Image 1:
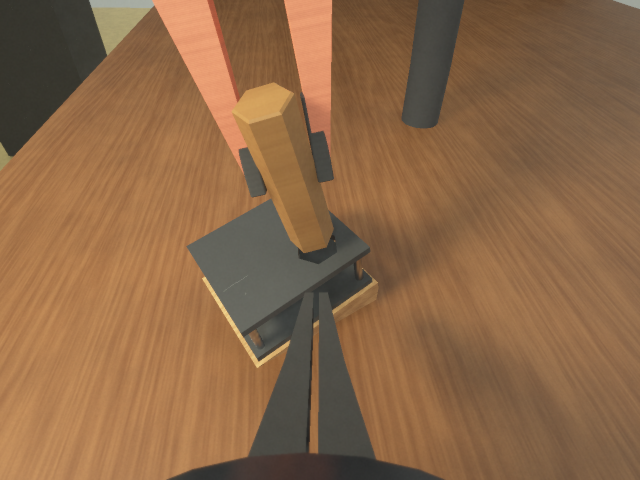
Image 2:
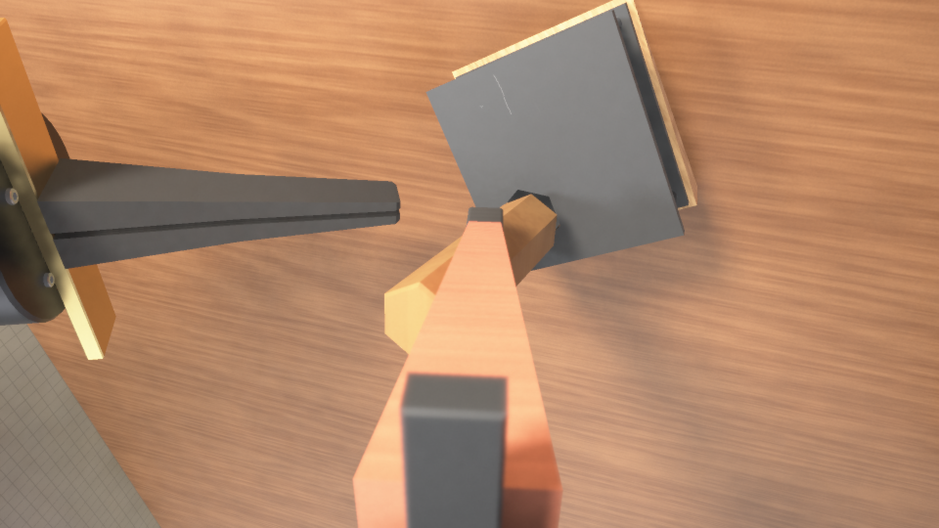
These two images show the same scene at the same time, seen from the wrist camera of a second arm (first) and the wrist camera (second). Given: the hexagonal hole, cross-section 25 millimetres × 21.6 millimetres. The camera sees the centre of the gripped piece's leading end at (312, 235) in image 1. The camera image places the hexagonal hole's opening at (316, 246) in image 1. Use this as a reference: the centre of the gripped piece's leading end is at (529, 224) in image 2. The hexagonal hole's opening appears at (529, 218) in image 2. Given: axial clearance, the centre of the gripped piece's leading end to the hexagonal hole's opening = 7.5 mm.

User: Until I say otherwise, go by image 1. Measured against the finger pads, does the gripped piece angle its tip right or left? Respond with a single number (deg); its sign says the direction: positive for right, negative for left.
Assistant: 4
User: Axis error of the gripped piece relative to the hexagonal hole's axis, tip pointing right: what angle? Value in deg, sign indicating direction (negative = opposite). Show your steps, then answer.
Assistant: Tip at (312, 235)
50 mm back along its center line: (288, 170)
If it were straight, that would be at (295, 163)
The difference has a component of 8.7 px left
At about 2.22 px/mm, that's 8.7 / 2.22 = 3.9 mm
Its rear end leans asin(3.9 / 50) = 4° that way, so its tip points right
=> 4
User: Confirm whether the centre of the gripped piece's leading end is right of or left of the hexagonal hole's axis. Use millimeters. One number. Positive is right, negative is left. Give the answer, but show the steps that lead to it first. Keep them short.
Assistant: Tip at (312, 235), hexagonal hole at (316, 246)
Gap along the axis ≈ 7.5 mm
Pushed straight in, it lands at (314, 244)
Its miss has a component of 1.7 px left
Scale that way ≈ 1.77 px/mm
Offset = 1.7 / 1.77 = 1.0 mm
=> -1.0
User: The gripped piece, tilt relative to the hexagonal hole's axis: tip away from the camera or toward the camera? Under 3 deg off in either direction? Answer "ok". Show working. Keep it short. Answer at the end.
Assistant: If it were straight, the gripped piece would be seen about 42° from end-on
It's seen about 38° from end-on
Its rear end leans 42 - 38 = 4° toward the camera, so its tip points away from the camera
=> away
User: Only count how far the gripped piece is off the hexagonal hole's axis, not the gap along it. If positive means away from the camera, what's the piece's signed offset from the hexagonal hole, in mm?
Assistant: +2.0 mm
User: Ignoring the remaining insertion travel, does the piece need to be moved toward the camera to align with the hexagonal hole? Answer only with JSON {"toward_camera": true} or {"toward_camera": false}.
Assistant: {"toward_camera": true}
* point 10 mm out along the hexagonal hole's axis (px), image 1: (314, 235)
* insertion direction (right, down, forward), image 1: [0.14, 0.65, 0.75]
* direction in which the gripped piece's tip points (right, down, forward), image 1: [0.20, 0.57, 0.79]
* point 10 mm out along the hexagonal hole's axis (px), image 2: (522, 228)
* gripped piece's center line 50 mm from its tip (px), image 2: (475, 273)
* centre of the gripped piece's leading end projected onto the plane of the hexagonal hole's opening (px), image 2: (534, 216)
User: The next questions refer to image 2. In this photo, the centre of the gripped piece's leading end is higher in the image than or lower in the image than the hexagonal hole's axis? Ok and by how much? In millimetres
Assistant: higher, 1.0 mm
